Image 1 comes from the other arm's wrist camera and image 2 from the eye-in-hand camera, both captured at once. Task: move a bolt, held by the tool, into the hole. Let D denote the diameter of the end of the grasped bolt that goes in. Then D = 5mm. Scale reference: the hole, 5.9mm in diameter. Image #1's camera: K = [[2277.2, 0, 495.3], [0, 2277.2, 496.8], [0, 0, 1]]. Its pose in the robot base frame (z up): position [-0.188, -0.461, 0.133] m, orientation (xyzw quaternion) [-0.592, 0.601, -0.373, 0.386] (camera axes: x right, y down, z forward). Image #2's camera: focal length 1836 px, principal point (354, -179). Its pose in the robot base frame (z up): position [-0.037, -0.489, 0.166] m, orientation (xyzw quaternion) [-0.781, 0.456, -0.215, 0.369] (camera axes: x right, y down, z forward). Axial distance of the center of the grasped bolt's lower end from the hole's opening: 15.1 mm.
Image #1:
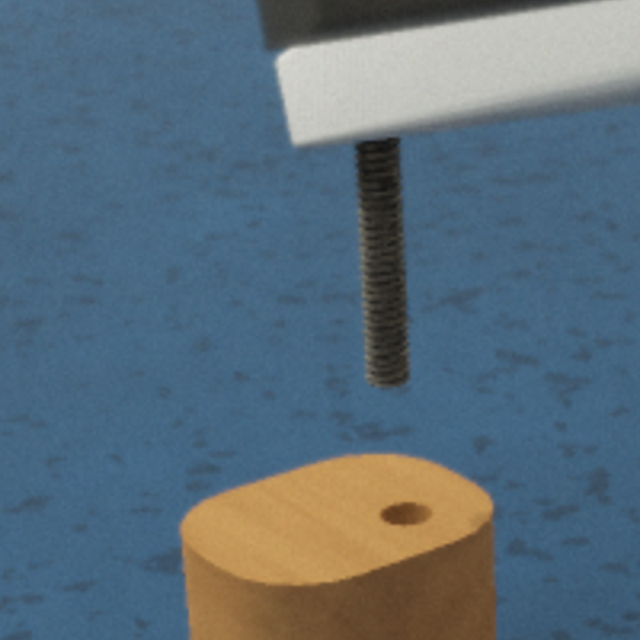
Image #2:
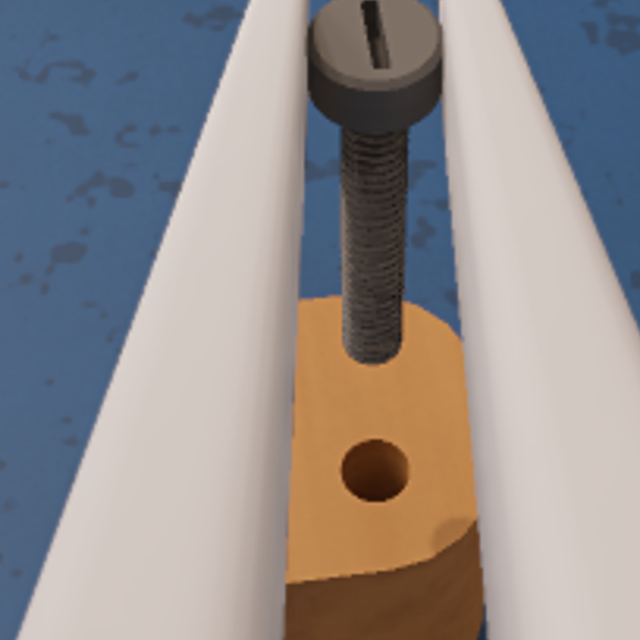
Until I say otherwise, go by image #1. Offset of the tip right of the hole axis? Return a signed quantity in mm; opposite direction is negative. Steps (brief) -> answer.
Tip at (388, 380), hole at (406, 514)
Gap along the axis ≈ 15.1 mm
Pushed straight in, it lands at (394, 507)
Its miss has a component of 11.9 px left
Scale that way ≈ 9.05 px/mm
Offset = 11.9 / 9.05 = 1.3 mm
So: -1.3
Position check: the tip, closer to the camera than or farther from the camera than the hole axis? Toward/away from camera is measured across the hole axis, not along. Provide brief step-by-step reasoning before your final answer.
Image #1: tip at (388, 380), hole at (406, 514)
Image #2: tip at (372, 341), hole at (375, 470)
Let g be the gap along the axis, d the offset away from image #1's camera, and s the offset to the right in image #1
s ≈ -1.3 mm
In image #1 it looks 14.5 mm out along the axis: 0.9 g + 0.43 d = 14.5
In image #2 it looks 9.8 mm out along the axis: 0.52 g + 0.78 d - 0.36 s = 9.8
Solving: g = 15.3 mm, d = 1.8 mm
So: farther
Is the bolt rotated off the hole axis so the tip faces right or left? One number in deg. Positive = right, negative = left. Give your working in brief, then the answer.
Tip at (388, 380)
20 mm back along its center line: (380, 203)
If it were straight, that would be at (380, 203)
The difference has a component of 0.0 px right
At about 9.59 px/mm, that's 0.0 / 9.59 = 0.0 mm
Its top leans asin(0.0 / 20) = 0° that way
So: 0
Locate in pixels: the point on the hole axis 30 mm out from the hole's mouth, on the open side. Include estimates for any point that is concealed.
(395, 255)
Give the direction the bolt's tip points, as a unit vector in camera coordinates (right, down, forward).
[0.02, 0.91, 0.42]
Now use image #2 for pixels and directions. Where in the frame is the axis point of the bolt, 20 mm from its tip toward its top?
(374, 179)
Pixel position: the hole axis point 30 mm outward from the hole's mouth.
(378, 249)
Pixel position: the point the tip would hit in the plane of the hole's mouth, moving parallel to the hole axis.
(371, 445)
